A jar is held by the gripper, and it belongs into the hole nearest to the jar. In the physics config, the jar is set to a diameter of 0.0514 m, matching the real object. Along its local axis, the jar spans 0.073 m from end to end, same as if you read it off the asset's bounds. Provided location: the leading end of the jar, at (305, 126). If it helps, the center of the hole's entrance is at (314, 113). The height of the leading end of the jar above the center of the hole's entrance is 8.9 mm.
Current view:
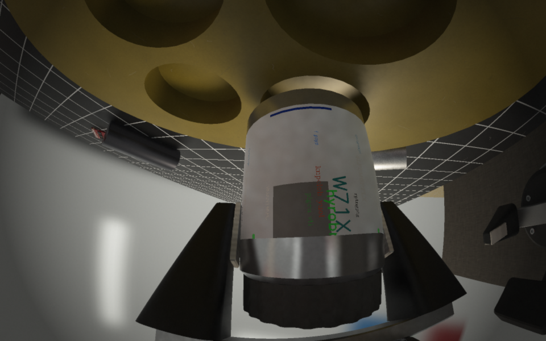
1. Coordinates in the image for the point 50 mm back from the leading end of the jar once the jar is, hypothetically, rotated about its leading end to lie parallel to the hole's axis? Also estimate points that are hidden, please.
(293, 242)
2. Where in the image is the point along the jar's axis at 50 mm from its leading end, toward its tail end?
(312, 243)
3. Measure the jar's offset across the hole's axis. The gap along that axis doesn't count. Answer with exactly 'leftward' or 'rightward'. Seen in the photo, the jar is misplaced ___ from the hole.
leftward
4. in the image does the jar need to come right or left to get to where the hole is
right
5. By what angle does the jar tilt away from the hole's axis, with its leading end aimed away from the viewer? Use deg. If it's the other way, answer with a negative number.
5
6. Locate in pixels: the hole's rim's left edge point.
(260, 110)
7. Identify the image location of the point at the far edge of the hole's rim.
(312, 137)
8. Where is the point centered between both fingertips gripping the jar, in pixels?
(310, 209)
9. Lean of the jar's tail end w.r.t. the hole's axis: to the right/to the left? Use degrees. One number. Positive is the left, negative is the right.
-8
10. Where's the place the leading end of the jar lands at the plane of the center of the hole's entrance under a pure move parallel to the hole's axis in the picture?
(306, 109)
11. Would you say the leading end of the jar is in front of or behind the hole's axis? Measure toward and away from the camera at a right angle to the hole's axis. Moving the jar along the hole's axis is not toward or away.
In front
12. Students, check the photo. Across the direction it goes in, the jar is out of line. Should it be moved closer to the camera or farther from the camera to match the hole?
Farther
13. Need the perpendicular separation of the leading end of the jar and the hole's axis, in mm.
5.0 mm
